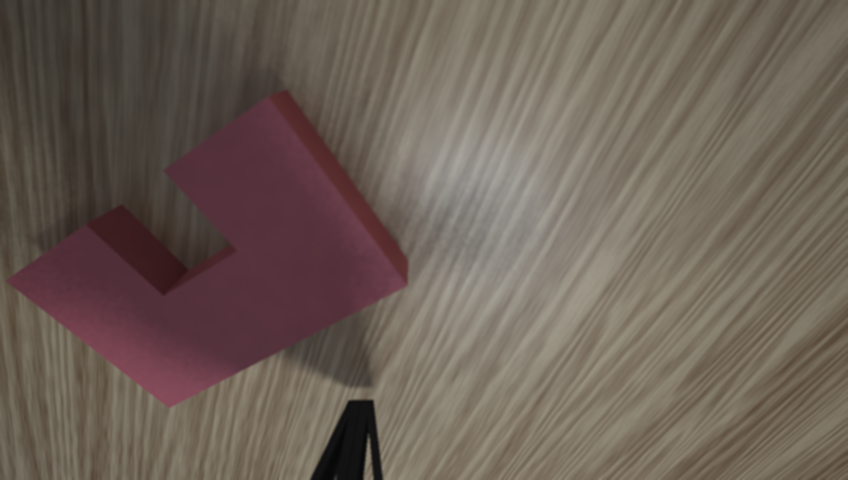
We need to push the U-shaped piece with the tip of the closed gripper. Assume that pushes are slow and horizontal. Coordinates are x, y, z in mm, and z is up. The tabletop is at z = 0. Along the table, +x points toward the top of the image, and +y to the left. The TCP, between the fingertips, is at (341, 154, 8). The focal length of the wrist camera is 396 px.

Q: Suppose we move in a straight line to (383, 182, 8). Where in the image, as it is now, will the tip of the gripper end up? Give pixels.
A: (242, 293)

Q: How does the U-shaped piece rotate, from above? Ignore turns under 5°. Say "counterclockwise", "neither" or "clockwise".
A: neither

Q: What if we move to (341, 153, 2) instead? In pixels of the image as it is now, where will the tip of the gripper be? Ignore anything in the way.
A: (366, 391)

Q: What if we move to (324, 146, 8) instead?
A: (389, 445)
